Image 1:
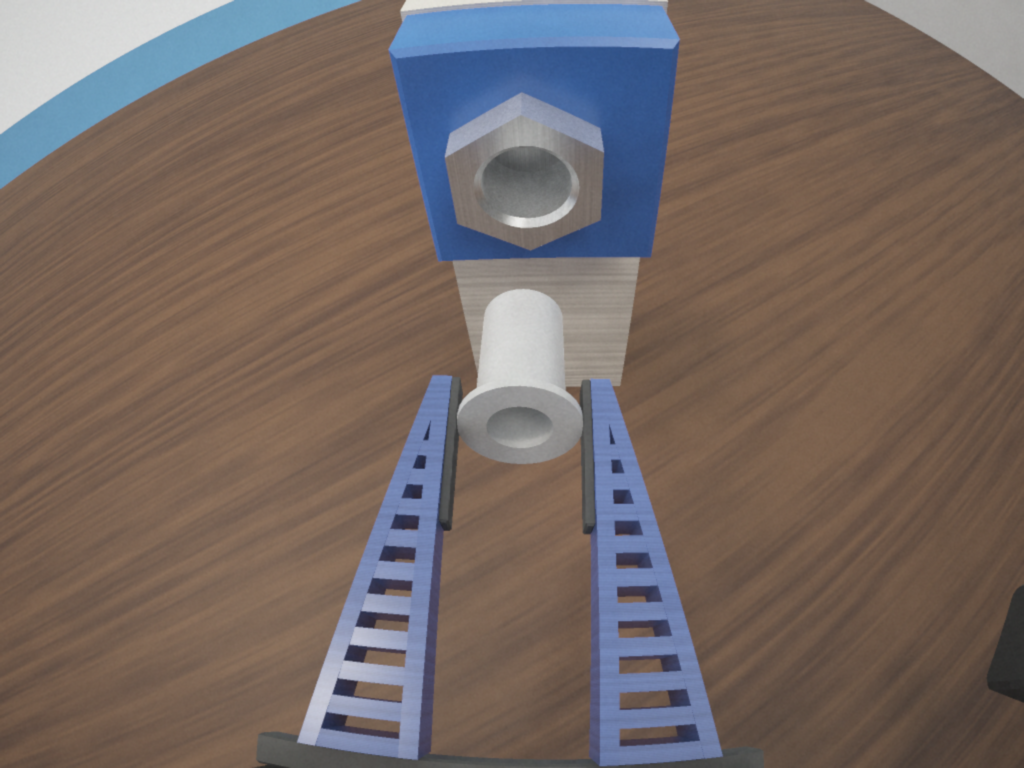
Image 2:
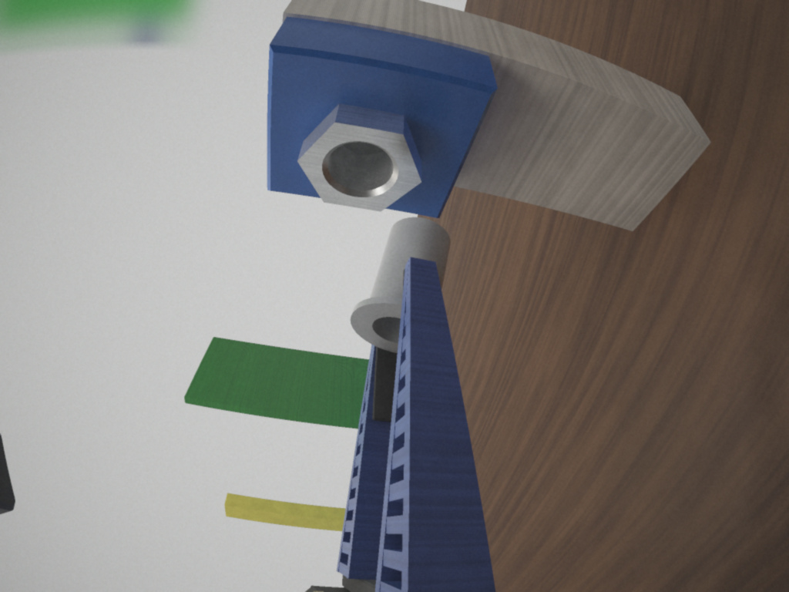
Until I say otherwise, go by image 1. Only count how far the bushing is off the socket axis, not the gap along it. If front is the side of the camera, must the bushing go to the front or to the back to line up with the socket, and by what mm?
To the front, 22 mm.

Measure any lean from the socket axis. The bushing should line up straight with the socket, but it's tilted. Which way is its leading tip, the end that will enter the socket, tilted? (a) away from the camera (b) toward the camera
a

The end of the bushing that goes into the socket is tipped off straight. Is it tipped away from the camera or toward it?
away

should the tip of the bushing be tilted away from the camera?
no
